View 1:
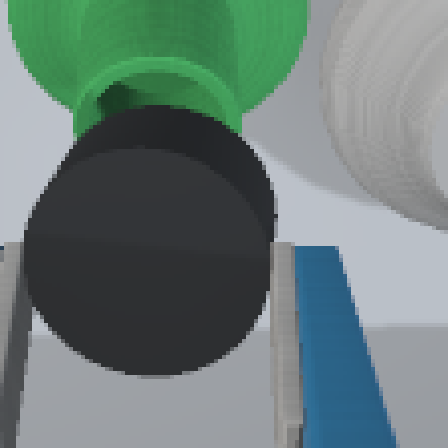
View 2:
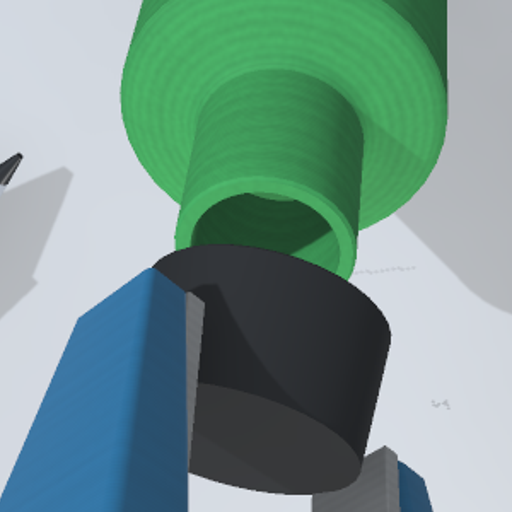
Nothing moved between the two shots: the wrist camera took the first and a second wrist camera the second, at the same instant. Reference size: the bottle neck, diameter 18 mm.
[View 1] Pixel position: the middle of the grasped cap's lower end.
[164, 213]
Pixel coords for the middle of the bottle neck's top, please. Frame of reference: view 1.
[157, 129]
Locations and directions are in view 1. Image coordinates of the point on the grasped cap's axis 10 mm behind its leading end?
[150, 253]
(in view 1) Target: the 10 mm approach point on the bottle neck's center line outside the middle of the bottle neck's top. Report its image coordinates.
[156, 190]
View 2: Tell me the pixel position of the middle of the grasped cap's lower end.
[269, 311]
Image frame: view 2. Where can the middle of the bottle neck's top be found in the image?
[265, 251]
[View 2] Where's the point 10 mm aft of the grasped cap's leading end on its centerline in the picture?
[242, 409]
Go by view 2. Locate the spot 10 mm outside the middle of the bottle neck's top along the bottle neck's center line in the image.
[255, 322]
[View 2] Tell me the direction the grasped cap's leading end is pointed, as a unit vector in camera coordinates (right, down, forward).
[0.22, -0.89, 0.40]
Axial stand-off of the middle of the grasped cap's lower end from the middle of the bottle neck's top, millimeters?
10.7 mm
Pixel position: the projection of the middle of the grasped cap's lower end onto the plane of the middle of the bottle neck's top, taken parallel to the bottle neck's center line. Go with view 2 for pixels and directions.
[279, 234]
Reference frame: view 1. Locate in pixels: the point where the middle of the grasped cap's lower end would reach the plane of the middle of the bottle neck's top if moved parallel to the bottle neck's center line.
[164, 148]
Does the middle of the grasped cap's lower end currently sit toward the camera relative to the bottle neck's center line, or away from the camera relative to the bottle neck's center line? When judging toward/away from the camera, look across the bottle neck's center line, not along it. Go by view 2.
Toward
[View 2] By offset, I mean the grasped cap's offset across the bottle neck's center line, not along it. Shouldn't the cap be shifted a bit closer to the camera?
No
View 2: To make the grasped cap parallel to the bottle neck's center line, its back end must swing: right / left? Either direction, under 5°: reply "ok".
Right
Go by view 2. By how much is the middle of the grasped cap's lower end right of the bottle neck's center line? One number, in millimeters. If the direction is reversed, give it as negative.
+1.1
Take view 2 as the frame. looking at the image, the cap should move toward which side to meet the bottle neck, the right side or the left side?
the left side
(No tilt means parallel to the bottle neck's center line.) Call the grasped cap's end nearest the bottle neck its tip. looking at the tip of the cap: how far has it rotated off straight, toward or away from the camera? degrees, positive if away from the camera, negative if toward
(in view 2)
-18.9°
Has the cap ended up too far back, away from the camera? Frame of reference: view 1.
Yes
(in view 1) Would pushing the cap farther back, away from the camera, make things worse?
Yes
